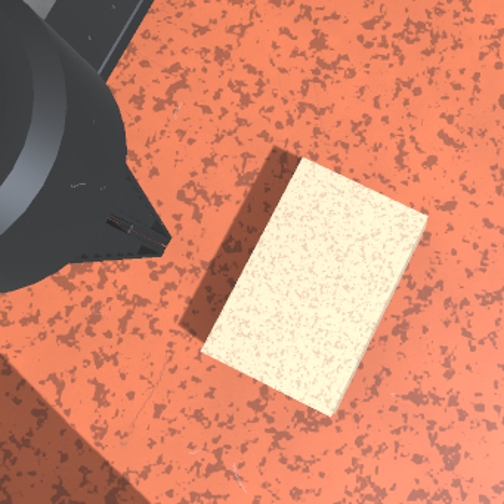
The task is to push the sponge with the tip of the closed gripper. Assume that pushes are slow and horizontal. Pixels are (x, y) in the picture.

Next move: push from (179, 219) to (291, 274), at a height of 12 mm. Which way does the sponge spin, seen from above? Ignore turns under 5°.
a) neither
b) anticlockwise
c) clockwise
a
